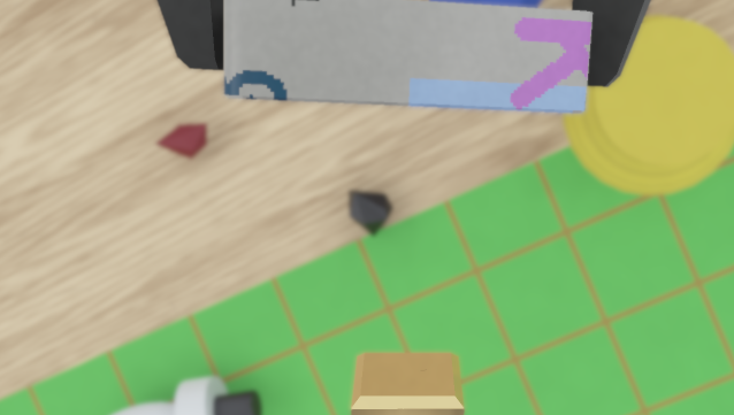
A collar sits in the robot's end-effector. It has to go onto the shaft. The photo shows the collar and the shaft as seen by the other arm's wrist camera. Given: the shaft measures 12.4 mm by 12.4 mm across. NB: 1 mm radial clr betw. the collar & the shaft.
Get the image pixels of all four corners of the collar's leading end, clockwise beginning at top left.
(222, 98), (236, 94), (500, 106), (590, 114)
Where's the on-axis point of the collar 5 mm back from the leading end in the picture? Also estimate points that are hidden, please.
(390, 54)
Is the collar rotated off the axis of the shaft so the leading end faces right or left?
Left
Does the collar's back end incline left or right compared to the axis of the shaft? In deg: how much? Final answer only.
Right, 2°
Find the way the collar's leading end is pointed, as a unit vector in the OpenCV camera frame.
[-0.05, 0.98, 0.20]
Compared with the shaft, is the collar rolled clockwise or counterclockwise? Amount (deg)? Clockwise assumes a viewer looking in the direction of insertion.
Counterclockwise, 8°
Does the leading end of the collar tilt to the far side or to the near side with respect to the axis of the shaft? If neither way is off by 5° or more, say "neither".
Near side
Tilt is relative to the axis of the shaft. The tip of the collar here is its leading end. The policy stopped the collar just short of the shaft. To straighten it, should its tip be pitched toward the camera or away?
Its tip should be pitched away from the camera.
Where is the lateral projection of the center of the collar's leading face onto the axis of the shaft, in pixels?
(408, 108)
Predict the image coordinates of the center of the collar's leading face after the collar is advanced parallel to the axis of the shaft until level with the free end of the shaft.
(390, 362)
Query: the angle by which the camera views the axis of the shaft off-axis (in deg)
61°
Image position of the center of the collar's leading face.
(389, 103)
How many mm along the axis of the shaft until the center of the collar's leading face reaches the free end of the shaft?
30.6 mm
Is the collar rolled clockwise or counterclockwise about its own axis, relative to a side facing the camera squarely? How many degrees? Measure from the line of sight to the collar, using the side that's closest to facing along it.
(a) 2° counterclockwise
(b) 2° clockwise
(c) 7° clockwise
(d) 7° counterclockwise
d
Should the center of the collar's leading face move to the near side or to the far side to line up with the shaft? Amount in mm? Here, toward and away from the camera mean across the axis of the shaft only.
Near side, 2.7 mm
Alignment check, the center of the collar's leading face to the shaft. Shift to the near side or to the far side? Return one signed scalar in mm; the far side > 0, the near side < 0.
-2.7
